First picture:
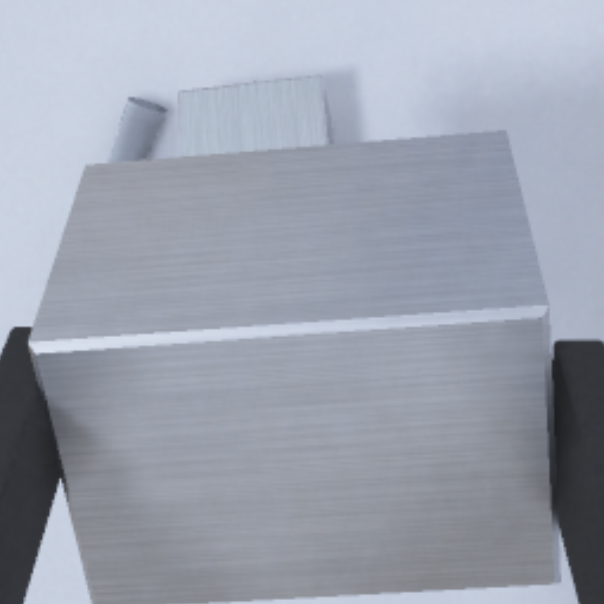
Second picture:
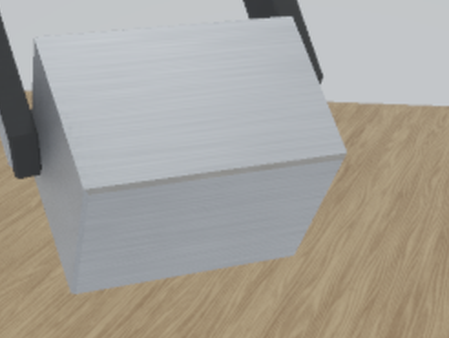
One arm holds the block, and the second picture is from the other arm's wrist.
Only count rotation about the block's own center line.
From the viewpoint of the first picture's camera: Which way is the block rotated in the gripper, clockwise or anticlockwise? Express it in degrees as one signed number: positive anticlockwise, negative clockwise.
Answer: 7
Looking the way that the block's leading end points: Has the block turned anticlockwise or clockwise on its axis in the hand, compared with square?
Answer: anticlockwise
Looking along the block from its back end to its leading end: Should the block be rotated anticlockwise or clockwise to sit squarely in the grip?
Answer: clockwise
